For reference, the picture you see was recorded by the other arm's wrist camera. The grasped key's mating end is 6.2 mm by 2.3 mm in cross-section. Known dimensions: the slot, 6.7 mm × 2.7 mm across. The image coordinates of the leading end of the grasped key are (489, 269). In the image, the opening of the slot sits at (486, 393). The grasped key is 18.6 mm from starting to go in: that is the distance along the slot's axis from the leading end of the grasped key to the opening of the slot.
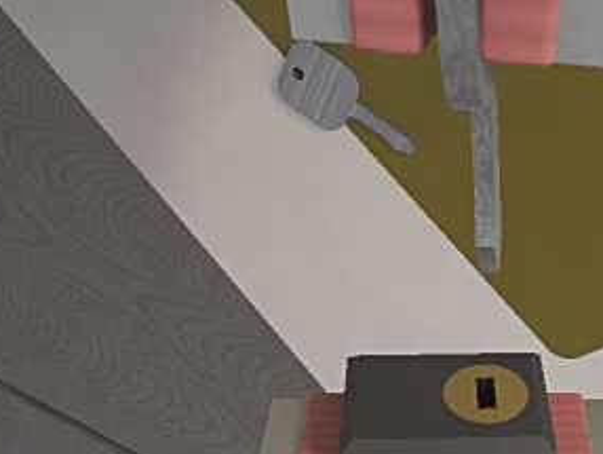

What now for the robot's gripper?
Swing the grasped key's tail end 4.7° to the right, pivoting on its tip. Twist it 11.9° anticlockwise, as seen from its tail end. Shift the grasped key 2.8 mm nearer to the camera. Then guide it straight in.
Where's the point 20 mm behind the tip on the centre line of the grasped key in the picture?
(482, 106)
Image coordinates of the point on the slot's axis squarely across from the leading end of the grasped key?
(492, 282)
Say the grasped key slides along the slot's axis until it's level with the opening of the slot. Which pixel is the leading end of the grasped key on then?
(483, 379)
